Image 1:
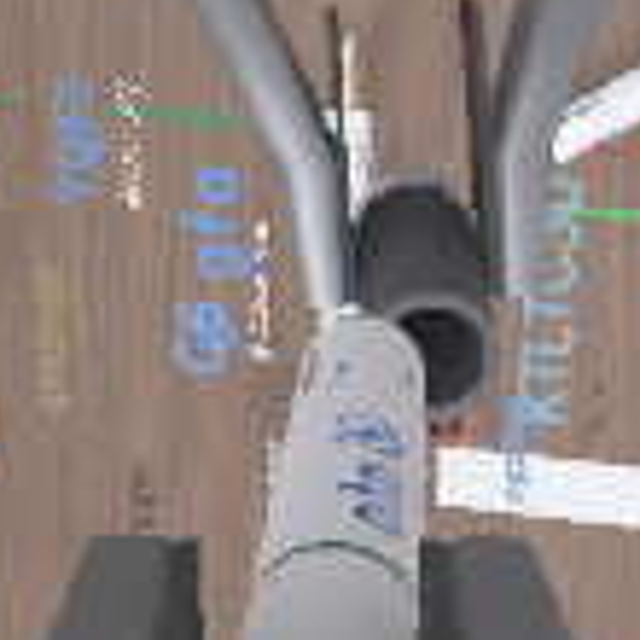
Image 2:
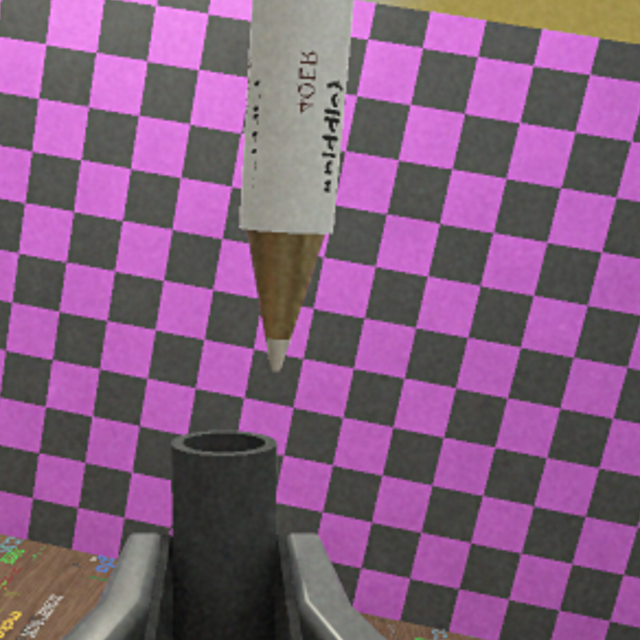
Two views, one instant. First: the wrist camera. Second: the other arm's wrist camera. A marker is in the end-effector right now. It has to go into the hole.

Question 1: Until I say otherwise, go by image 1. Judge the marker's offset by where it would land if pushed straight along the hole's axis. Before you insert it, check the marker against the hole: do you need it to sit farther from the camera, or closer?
Farther
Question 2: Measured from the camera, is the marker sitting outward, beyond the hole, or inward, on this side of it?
Inward
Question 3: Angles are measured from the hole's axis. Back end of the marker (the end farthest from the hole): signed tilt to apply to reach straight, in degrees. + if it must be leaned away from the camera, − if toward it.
7°
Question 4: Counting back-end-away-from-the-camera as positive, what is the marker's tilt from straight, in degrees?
-7 degrees
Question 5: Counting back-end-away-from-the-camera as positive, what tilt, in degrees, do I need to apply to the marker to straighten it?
7 degrees
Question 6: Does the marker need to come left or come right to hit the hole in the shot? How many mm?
Right, 6.8 mm
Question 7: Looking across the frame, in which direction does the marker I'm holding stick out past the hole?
To the left.
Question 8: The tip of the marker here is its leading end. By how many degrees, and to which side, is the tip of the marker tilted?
3° to the right
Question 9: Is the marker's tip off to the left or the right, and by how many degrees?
The right, 3°
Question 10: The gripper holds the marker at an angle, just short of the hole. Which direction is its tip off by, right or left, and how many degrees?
Right, 3 degrees
